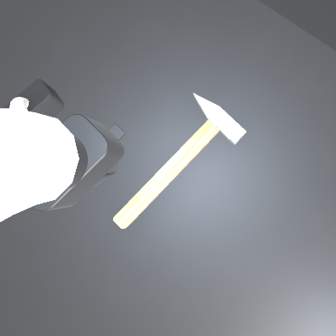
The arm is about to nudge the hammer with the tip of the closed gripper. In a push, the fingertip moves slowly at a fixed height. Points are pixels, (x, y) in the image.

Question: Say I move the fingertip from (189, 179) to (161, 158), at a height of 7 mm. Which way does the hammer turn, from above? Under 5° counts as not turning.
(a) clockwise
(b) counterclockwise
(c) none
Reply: a
